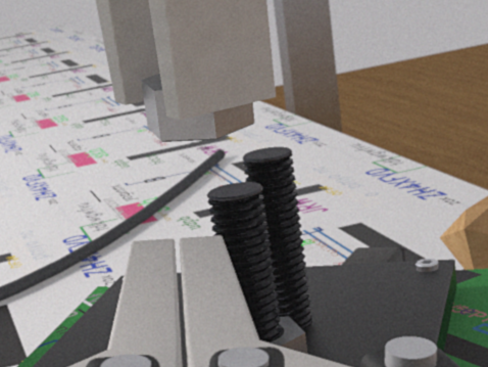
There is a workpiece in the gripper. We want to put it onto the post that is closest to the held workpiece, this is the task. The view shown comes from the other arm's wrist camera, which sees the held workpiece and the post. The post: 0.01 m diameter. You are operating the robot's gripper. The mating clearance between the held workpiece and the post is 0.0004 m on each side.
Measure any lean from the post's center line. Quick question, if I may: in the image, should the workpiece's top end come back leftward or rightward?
It should come back 2° leftward.
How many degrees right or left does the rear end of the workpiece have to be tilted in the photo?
2° left.
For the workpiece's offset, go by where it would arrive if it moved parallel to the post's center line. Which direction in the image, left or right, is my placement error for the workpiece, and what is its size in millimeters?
Left, 4.1 mm
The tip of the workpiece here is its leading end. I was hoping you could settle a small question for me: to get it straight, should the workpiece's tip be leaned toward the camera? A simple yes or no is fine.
Yes
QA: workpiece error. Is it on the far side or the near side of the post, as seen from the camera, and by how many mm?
Near side, 1.6 mm
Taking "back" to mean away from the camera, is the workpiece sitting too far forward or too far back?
too far forward
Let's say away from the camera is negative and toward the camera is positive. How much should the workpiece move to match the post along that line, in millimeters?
-1.6 mm
